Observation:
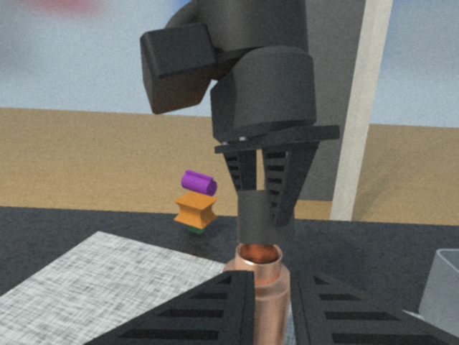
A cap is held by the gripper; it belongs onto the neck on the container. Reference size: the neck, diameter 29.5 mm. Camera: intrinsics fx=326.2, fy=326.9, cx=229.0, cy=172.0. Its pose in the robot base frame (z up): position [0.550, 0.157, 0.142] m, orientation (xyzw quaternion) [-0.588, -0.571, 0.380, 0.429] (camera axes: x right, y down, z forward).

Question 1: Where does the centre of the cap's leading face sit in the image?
(265, 242)
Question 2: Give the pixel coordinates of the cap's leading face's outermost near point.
(264, 244)
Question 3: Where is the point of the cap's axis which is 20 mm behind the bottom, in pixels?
(265, 209)
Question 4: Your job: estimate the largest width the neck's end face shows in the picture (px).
45
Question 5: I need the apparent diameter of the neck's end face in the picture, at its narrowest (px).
25
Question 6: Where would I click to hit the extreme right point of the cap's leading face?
(295, 242)
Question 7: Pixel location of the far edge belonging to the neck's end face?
(260, 239)
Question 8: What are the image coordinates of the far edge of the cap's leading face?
(267, 240)
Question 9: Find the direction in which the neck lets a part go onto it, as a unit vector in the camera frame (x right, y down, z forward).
[-0.04, 0.94, 0.34]
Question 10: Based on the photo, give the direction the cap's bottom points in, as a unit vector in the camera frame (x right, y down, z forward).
[0.00, 0.99, -0.14]
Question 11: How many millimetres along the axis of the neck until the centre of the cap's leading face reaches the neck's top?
10.7 mm
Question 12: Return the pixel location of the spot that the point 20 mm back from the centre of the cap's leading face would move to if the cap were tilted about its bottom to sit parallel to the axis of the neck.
(268, 212)
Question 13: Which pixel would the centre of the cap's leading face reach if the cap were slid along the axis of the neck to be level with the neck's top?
(264, 257)
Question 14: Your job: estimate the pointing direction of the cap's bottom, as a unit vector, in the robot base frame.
[0.47, 0.01, -0.88]
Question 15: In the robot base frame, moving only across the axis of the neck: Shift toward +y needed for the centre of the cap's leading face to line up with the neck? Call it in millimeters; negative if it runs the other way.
-2.3
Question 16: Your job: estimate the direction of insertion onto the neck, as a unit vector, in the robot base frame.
[0.00, 0.00, -1.00]
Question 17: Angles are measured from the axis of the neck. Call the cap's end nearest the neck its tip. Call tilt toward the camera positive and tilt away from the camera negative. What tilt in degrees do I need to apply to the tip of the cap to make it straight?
-28°
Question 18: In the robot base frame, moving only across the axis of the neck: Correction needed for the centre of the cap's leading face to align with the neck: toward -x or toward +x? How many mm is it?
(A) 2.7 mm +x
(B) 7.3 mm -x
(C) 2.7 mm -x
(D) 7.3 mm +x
B
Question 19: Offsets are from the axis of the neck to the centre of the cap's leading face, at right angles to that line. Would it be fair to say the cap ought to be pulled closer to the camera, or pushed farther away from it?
pushed
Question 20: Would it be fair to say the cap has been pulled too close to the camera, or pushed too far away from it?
pulled
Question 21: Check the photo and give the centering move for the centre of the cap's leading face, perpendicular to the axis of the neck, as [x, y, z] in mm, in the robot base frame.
[-7.3, -2.3, 0.0]
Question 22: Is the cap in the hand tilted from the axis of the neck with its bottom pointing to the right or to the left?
Right
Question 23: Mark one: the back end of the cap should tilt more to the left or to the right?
right
